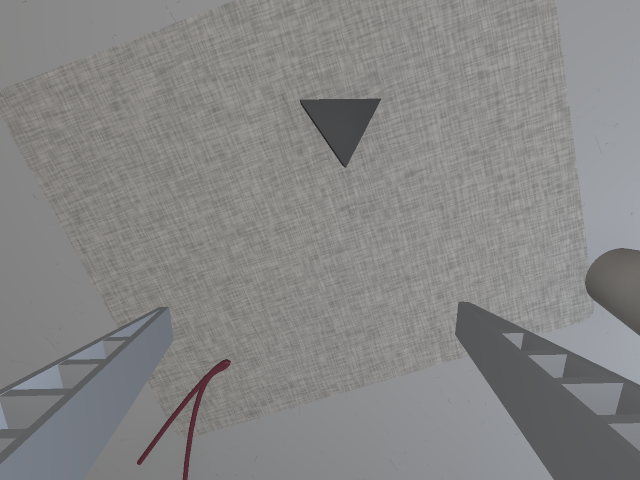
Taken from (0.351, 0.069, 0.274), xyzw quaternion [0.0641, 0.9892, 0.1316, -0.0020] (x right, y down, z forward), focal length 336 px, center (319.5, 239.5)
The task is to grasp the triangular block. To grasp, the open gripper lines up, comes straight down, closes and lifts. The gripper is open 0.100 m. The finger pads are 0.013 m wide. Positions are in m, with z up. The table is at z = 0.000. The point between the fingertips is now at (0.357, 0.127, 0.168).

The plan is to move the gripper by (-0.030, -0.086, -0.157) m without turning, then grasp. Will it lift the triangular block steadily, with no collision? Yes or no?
Yes

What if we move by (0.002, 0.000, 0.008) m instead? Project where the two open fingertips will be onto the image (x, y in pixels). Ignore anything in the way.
(155, 336) and (459, 330)

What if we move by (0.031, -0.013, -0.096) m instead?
(180, 232) and (342, 230)

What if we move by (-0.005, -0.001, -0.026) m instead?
(206, 289) and (442, 285)

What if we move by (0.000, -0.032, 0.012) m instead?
(128, 247) and (470, 242)
